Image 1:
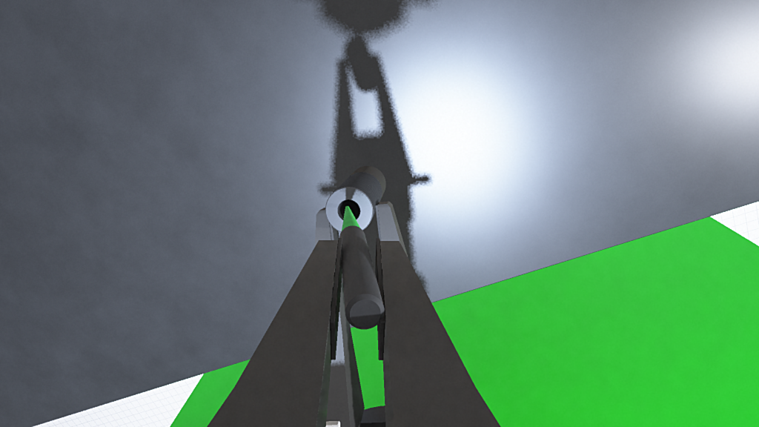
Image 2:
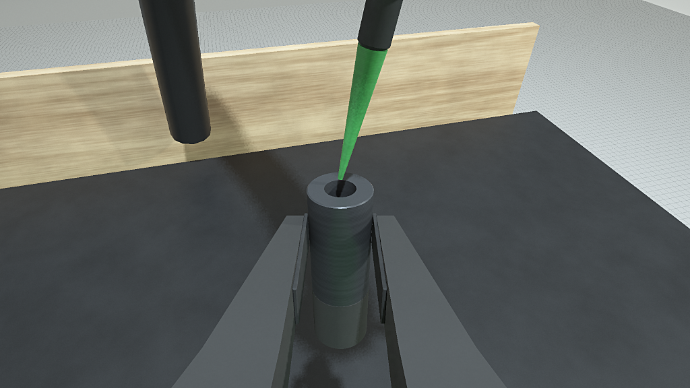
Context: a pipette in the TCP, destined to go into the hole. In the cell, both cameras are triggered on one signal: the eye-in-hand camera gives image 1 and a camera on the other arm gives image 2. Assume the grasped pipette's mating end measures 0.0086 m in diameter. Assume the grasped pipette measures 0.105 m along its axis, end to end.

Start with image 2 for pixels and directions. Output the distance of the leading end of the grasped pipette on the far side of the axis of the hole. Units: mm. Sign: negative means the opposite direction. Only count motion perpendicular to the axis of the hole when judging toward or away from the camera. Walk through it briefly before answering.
Image 2: tip at [340, 178], hole at [340, 188]
Image 1: tip at [347, 207], hole at [348, 210]
Let g be the gap along the axis, d the offset away from image 2's camera, and s the offset to the right in image 2
s ≈ 0.0 mm
In image 2 it looks 3.4 mm out along the axis: 0.85 g + 0.53 d = 3.4
In image 1 it looks -0.8 mm out along the axis: 0.29 g - 0.71 d - 0.64 s = -0.8
Solving: g = 2.6 mm, d = 2.2 mm
Final answer: 2.2

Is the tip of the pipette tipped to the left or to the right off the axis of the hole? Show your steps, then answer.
Tip at [340, 178]
50 mm back along its center line: [377, 26]
If it were straight, that would be at [339, 21]
The difference has a component of 37.7 px to the right
At about 3.67 px/mm, that's 37.7 / 3.67 = 10.3 mm
Its tail end leans asin(10.3 / 50) = 12° that way, so its tip points to the left
Final answer: Left

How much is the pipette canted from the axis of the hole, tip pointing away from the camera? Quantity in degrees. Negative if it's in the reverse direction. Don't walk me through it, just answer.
2
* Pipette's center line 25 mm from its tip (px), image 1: [349, 222]
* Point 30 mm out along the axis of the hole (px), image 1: [336, 228]
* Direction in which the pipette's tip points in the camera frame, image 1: [-0.10, -0.26, 0.96]
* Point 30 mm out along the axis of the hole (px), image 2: [340, 103]
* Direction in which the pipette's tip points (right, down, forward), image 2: [-0.21, 0.80, 0.57]
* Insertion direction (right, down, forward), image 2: [0.00, 0.83, 0.55]
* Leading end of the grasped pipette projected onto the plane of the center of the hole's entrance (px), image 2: [340, 185]
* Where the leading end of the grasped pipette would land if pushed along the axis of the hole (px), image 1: [348, 206]

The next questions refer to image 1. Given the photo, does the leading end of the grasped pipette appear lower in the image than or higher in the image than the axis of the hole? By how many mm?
2.1 mm higher

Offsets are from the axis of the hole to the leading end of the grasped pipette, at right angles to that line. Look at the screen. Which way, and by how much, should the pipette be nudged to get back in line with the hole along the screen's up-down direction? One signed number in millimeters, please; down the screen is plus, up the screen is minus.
+2.1 mm

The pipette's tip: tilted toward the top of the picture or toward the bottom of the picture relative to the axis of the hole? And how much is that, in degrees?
1° up
